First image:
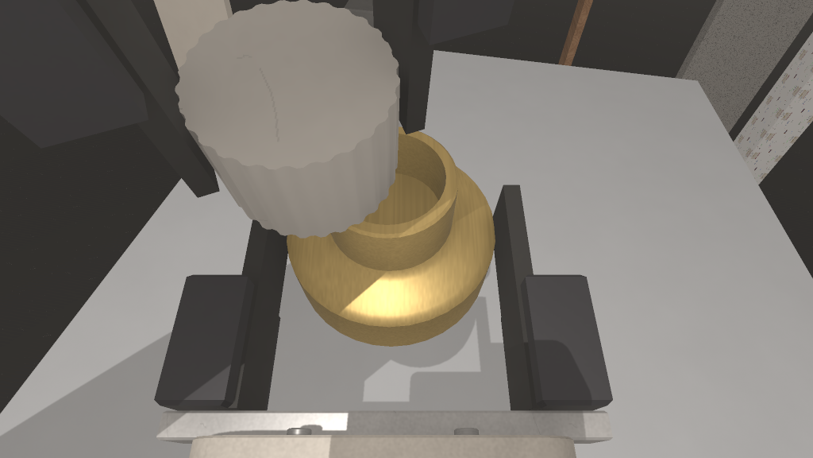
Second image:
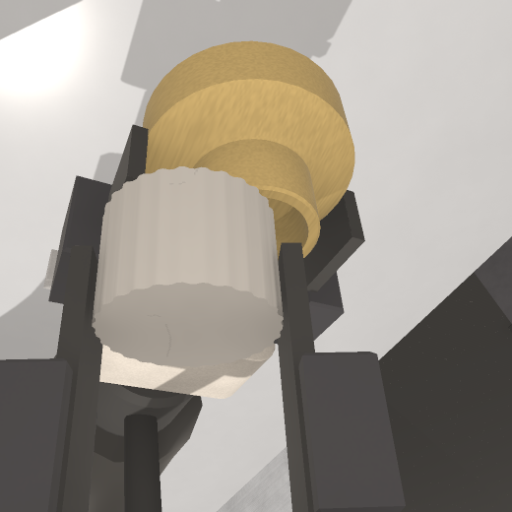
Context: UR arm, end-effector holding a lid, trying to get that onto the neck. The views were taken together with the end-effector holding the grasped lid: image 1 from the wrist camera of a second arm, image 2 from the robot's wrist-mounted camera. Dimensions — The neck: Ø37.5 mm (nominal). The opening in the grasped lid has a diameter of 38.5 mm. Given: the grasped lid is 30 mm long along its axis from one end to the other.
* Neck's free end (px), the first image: (388, 175)
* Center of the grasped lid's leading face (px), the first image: (313, 161)
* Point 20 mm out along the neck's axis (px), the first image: (385, 121)
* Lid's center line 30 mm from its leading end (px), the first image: (290, 77)
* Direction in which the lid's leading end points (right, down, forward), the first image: [-0.04, 0.42, 0.91]
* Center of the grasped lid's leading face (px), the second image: (189, 225)
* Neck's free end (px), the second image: (253, 237)
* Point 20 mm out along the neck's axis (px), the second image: (258, 295)
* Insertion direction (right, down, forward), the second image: [-0.04, -0.79, 0.61]
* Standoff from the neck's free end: 3.5 mm
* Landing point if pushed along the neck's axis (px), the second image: (189, 215)
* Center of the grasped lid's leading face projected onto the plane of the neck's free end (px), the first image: (316, 169)

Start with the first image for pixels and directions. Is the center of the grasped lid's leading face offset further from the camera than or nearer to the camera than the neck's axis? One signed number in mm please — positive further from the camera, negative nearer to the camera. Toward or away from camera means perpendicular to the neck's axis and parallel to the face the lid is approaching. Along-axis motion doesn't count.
5.8

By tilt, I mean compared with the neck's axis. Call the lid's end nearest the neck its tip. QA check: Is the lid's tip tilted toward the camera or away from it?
The tip is tilted 6.5° away from the camera.

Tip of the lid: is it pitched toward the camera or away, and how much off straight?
Away, 6.5°
